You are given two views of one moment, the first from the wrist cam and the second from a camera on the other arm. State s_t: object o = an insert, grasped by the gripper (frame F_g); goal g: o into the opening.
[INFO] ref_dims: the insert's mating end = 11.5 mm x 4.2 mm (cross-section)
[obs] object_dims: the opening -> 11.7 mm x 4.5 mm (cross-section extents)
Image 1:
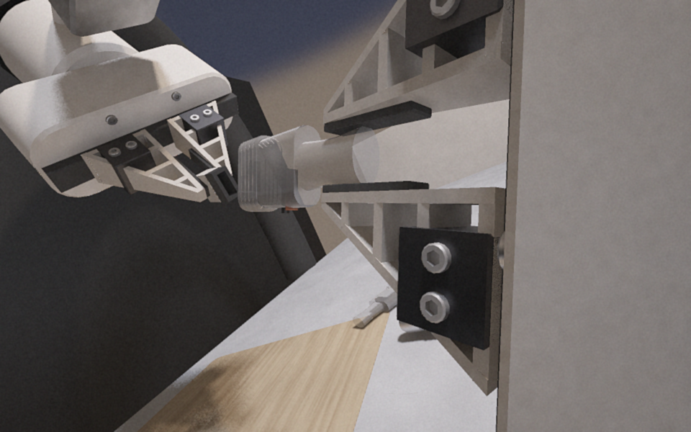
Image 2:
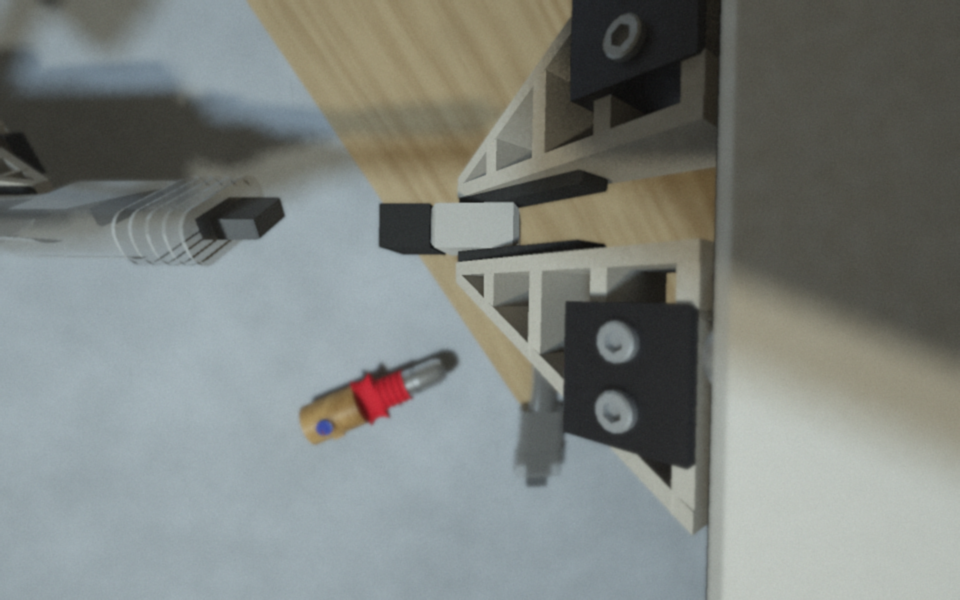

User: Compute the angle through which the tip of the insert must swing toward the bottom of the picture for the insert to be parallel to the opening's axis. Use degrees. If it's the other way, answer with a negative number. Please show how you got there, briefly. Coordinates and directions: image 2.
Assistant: Tip at x=270, y=217
50 mm back along its center line: x=41, y=217
If it were straight, that would be at x=47, y=217
The difference has a component of 0.5 px toward the top of the picture
At about 4.92 px/mm, that's 0.5 / 4.92 = 0.1 mm
Its back end leans asin(0.1 / 50) = 0° that way
Final answer: 0
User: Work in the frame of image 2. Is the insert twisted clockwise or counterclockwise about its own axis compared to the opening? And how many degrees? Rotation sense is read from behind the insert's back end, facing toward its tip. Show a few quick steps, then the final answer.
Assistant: Across its tip, its midline runs from x=267, y=208 to x=273, y=227
Matched to the opening, that would run from x=270, y=207 to x=270, y=227
So it's rolled about 33° clockwise
Final answer: 33° clockwise
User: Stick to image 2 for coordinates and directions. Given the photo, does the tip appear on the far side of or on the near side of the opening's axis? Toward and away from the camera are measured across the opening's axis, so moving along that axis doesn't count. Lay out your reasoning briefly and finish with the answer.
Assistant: Image 2: tip at x=270, y=217, opening at x=391, y=231
Image 1: tip at x=242, y=178, opening at x=227, y=183
Let g be the gap along the axis, d the offset away from image 2's camera, and s the offset downward in image 2
s ≈ -2.6 mm
In image 2 it looks 23.5 mm out along the axis: 0.95 g - 0.31 d = 23.5
In image 1 it looks -1.6 mm across the axis (down is positive): 0.97 d - 0.24 s = -1.6
Solving: g = 24.0 mm, d = -2.3 mm
Final answer: near side
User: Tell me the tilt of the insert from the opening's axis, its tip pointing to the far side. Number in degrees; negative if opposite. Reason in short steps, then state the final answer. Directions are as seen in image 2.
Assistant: Tip at x=270, y=217
50 mm back along its center line: x=41, y=217
If it were straight, that would be at x=47, y=217
The difference has a component of 6.3 px to the near side
At about 5.11 px/mm, that's 6.3 / 5.11 = 1.2 mm
Its back end leans asin(1.2 / 50) = 1° that way, so its tip points to the far side
Final answer: 1
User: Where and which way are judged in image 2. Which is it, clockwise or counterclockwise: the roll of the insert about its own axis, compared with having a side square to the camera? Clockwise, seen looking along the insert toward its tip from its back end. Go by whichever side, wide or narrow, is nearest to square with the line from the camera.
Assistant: clockwise
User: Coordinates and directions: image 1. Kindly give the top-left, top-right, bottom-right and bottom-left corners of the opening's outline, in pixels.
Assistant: x=216, y=175, x=224, y=170, x=237, y=192, x=229, y=197
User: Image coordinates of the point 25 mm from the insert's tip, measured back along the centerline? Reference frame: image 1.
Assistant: x=272, y=172
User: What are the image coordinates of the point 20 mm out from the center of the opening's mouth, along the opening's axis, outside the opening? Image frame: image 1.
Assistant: x=246, y=181
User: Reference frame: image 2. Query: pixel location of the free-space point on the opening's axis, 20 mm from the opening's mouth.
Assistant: x=296, y=231
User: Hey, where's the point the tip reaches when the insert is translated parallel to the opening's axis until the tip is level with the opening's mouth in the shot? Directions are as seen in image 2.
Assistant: x=387, y=217
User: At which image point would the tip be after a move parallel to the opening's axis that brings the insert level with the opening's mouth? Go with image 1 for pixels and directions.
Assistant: x=220, y=181
